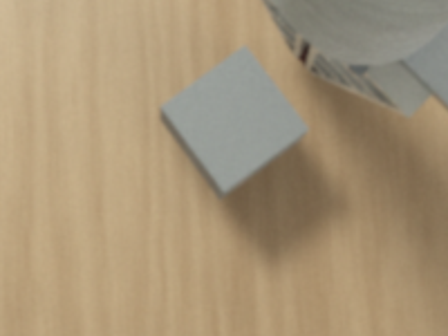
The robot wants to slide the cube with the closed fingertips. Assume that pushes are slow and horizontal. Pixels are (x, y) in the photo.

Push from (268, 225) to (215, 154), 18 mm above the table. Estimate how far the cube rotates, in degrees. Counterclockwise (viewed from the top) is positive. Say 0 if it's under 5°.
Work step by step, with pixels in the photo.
In the photo, it goes mostly up.
The center of mass is at (232, 124).
The push's line passes left of the center of mass.
Pushing up, left of the center of mass, turns it clockwise.
Answer: -27
